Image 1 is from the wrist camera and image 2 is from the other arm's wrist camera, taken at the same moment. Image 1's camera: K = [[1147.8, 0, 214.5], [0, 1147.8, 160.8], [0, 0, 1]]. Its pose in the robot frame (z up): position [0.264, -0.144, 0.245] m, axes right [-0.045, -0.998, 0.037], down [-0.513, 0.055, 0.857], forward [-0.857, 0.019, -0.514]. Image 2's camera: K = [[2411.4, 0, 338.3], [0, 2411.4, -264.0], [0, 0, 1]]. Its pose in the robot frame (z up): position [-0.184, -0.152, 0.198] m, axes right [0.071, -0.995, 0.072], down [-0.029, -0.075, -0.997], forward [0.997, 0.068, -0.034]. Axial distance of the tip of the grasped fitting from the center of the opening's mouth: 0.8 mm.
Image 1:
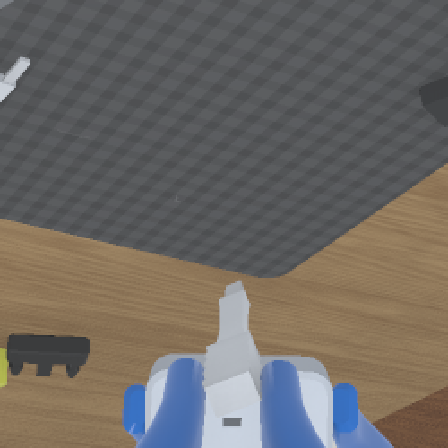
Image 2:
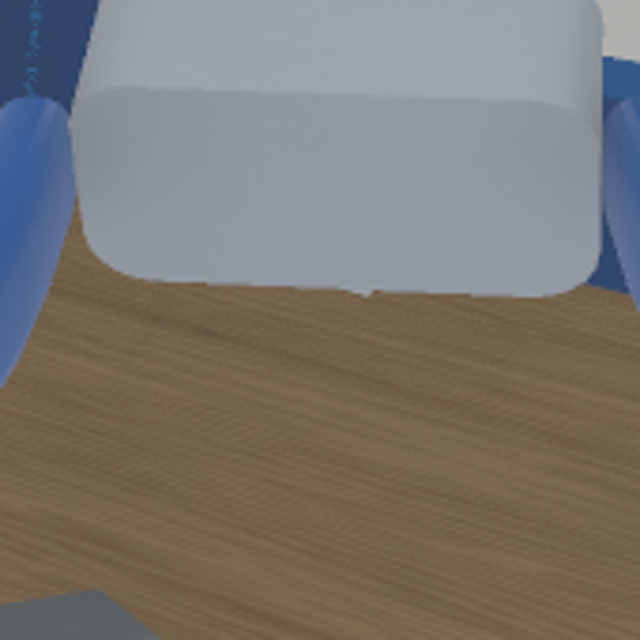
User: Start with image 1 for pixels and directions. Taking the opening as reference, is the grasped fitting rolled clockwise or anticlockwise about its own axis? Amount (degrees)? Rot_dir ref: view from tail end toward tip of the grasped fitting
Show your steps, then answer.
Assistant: Across its tip, its midline runs from (226, 289) to (242, 283)
Matched to the opening, that would run from (226, 286) to (242, 286)
So it's rolled about 23° anticlockwise
Answer: anticlockwise, 23°

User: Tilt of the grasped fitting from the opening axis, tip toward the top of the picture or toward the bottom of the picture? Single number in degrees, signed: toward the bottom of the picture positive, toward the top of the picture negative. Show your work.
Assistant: Tip at (234, 286)
50 mm back along its center line: (233, 355)
If it were straight, that would be at (234, 335)
The difference has a component of 20.6 px toward the bottom of the picture
At about 5.66 px/mm, that's 20.6 / 5.66 = 3.6 mm
Its tail end leans asin(3.6 / 50) = 4° that way, so its tip points toward the top of the picture
Answer: -4

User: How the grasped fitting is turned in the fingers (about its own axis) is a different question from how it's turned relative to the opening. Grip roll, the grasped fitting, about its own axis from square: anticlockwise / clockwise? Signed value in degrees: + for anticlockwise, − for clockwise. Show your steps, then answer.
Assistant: Across its tip, its midline runs from (226, 289) to (242, 283)
Square in the fingers, that would run from (226, 286) to (242, 286)
So it's rolled about 23° anticlockwise
Answer: 23

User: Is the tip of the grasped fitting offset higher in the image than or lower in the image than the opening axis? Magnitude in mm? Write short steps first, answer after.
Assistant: Tip at (234, 286), opening at (232, 422)
Gap along the axis ≈ 0.8 mm
Pushed straight in, it lands at (234, 285)
Its miss has a component of 136.5 px toward the top of the picture
Scale that way ≈ 4.5 px/mm
Offset = 136.5 / 4.5 = 30.3 mm
Answer: higher, 30.3 mm

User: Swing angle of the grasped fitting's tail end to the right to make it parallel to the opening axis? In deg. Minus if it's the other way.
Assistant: 0
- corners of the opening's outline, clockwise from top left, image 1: (223, 417), (241, 417), (241, 427), (222, 426)
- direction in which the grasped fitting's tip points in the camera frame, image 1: [0.02, -0.13, 0.99]
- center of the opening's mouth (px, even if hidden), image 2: (336, 51)
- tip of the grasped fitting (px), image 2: (354, 287)
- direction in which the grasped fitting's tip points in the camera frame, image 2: [-0.09, 0.64, -0.76]
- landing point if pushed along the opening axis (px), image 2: (353, 293)

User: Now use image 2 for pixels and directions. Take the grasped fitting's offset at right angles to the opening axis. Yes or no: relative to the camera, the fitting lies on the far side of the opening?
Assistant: Yes

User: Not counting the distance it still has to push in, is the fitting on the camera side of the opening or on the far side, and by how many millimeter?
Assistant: On the far side, 30.0 mm.
